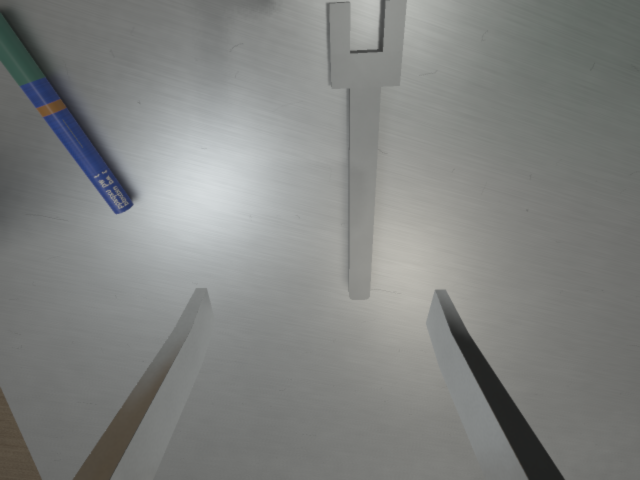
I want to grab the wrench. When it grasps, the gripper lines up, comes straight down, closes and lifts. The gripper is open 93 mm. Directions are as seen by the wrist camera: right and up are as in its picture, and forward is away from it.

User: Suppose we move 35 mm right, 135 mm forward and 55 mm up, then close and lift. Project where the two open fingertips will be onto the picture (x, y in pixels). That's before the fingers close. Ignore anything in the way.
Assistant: (305, 206) and (420, 207)

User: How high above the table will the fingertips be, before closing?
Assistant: 7 mm

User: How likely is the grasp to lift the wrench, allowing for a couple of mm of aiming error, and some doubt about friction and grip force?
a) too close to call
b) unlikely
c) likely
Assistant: c

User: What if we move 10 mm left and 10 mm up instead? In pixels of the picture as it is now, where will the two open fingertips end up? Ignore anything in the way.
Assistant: (187, 283) and (406, 284)

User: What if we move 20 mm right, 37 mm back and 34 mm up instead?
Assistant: (237, 219) and (528, 221)
